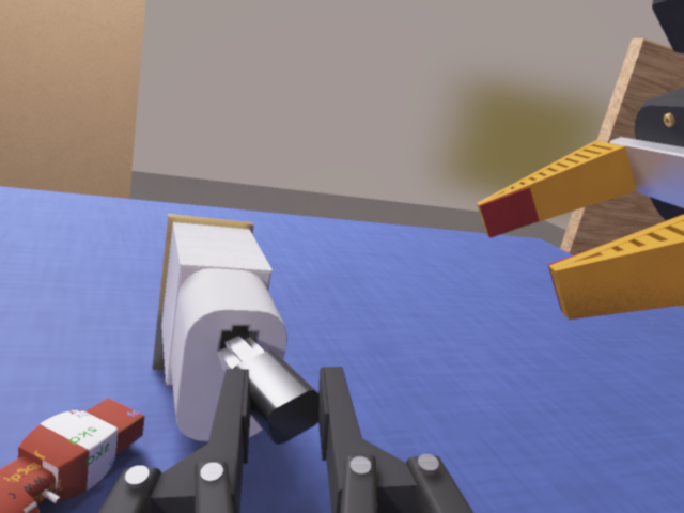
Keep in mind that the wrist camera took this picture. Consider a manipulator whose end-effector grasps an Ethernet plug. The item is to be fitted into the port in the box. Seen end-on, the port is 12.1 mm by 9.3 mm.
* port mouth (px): [238, 340]
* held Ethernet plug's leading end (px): [235, 352]
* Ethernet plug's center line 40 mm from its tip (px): [294, 415]
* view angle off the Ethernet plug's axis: 36 deg
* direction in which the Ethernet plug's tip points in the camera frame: [-0.55, -0.29, 0.78]
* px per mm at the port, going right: 3.1
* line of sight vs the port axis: 31 deg
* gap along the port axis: 3 mm
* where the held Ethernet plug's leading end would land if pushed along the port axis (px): [234, 347]
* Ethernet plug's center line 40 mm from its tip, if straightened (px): [258, 428]

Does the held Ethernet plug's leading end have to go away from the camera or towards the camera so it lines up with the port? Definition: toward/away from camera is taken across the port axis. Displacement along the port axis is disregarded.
towards

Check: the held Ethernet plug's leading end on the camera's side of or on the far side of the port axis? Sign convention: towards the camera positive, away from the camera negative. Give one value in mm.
-2

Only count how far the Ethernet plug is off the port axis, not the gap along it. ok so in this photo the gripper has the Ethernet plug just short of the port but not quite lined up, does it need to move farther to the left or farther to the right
farther to the right

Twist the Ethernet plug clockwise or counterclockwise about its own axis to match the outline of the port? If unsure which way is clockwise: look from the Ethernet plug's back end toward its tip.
clockwise

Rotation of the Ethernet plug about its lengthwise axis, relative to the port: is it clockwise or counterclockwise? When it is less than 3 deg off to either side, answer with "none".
counterclockwise

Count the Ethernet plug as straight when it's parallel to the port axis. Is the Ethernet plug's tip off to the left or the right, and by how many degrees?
The left, 15°

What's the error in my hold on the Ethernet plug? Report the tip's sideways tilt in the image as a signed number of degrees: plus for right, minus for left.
-15°
